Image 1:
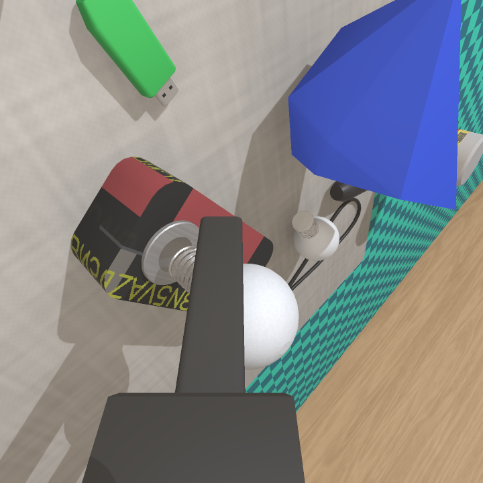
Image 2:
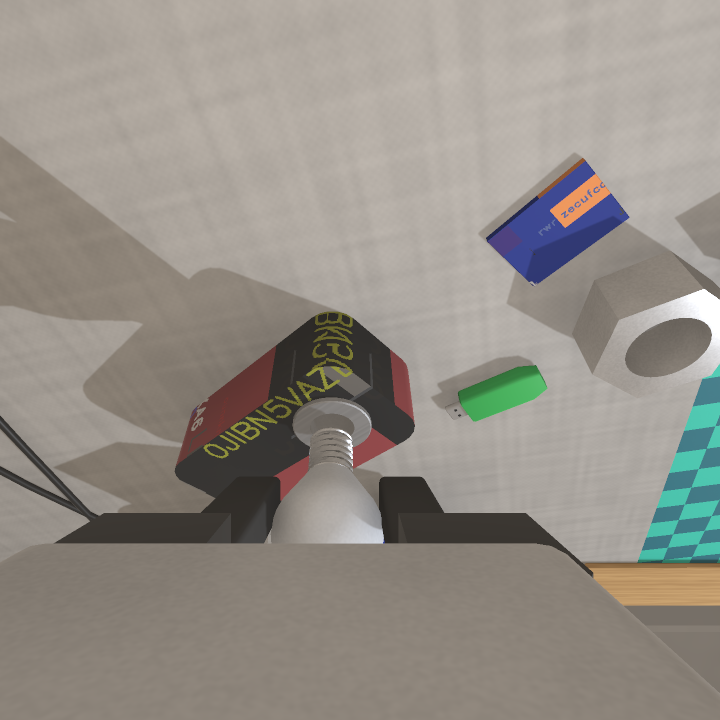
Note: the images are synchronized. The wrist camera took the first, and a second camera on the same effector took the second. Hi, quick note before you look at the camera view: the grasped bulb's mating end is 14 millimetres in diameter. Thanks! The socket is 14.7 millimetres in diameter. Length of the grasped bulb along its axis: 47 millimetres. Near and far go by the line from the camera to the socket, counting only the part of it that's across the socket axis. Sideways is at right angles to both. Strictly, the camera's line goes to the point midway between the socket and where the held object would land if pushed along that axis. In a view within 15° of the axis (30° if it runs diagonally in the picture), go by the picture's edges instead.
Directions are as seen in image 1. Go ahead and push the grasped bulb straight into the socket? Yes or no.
Yes. It's lined up and straight, so slide it straight in.
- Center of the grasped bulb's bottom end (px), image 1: [184, 261]
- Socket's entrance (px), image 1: [176, 254]
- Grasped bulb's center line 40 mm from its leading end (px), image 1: [266, 331]
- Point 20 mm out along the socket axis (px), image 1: [211, 283]
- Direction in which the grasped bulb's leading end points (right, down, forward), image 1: [-0.68, -0.47, 0.57]
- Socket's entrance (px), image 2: [332, 428]
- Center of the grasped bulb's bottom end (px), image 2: [331, 440]
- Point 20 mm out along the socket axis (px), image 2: [330, 480]
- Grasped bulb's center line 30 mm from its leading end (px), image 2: [328, 526]
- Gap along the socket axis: 5.1 mm
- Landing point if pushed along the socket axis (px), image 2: [332, 427]
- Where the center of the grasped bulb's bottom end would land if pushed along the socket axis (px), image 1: [175, 255]
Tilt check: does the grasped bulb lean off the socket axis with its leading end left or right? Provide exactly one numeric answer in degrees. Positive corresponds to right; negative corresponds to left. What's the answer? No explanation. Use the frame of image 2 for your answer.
1
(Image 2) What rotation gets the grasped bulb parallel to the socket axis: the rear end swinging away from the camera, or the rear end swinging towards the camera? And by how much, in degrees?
Away, 1 deg
